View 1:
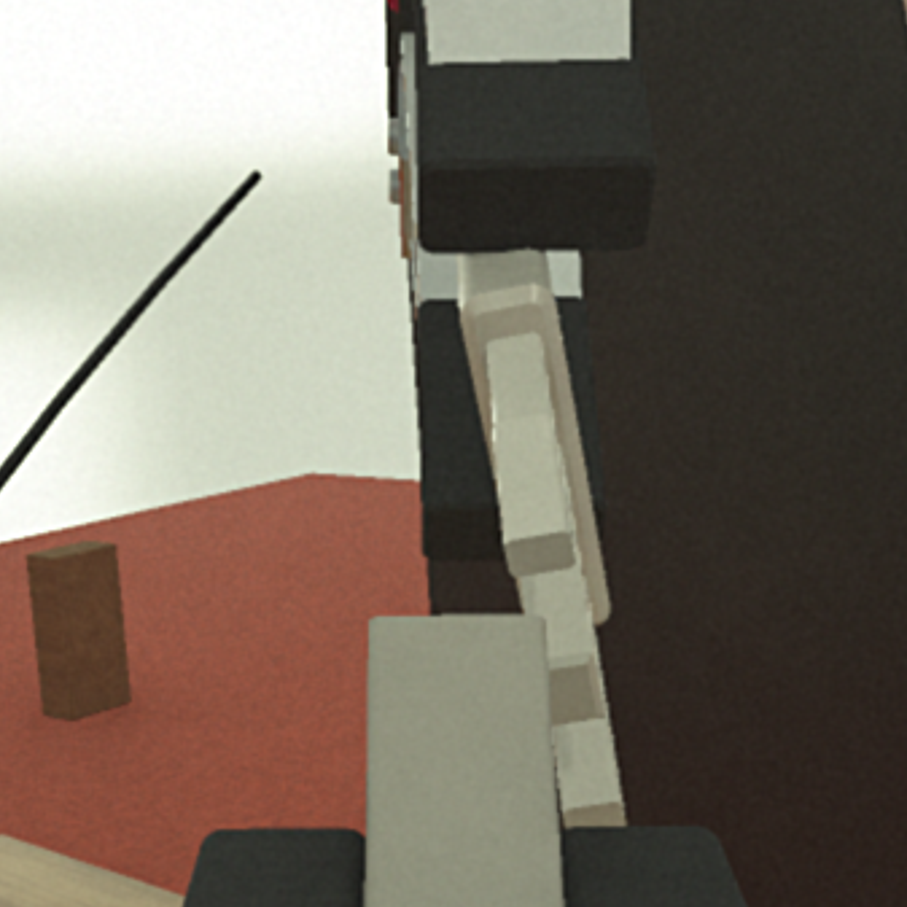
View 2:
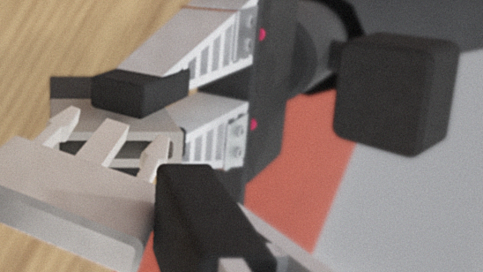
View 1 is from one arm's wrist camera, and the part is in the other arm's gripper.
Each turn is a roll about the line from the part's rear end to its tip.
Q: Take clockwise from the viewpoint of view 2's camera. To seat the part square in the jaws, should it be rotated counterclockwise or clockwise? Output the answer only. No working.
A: Counterclockwise
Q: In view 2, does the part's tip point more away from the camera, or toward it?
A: Away
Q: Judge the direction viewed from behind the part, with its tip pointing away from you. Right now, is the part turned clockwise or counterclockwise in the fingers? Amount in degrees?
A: Clockwise, 11°
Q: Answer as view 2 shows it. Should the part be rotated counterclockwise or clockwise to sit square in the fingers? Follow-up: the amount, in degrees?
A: Counterclockwise, 11°
